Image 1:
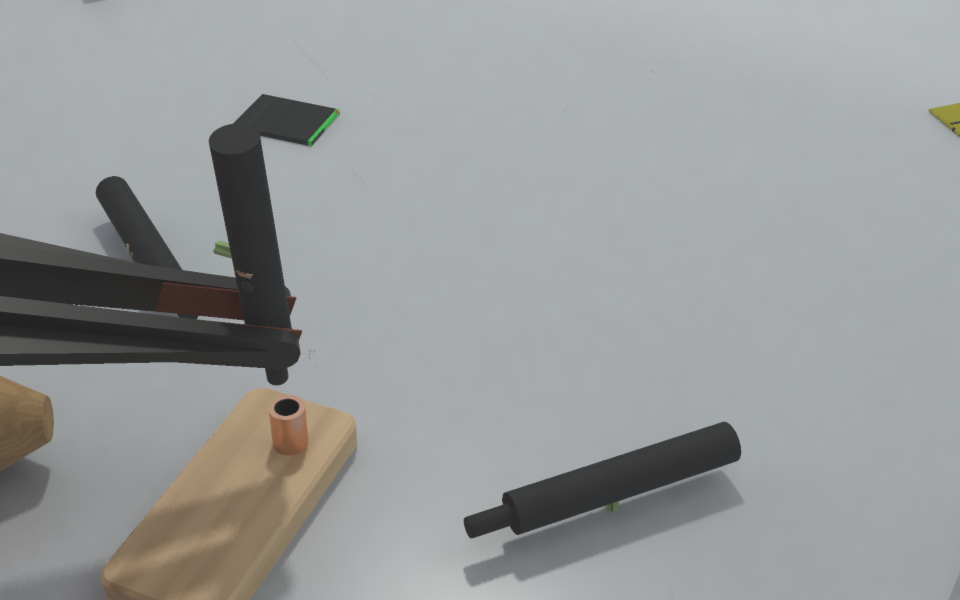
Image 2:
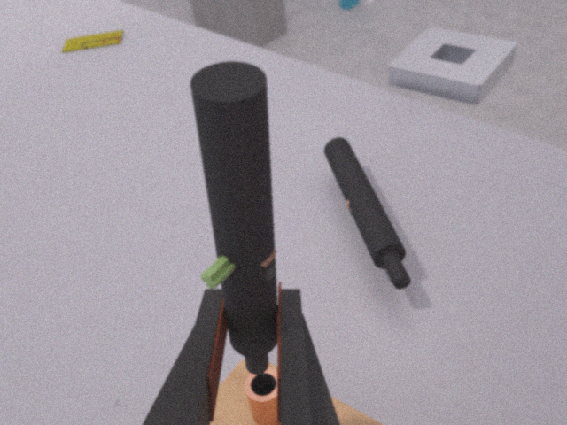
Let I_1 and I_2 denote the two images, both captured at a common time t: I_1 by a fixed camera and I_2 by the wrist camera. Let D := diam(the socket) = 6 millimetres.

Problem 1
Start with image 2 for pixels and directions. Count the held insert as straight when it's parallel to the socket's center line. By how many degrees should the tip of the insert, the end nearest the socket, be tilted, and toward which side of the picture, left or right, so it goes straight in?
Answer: 4° to the right
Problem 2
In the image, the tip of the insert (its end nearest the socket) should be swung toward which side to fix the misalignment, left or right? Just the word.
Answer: right
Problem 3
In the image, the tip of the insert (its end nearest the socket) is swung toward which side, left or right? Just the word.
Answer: left
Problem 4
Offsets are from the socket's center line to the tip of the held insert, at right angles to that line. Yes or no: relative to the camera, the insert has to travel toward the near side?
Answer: No
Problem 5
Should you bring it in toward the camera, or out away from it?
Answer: Out away from it
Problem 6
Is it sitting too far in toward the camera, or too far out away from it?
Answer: Too far in toward the camera
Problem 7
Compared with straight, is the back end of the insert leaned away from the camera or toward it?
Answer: Toward the camera
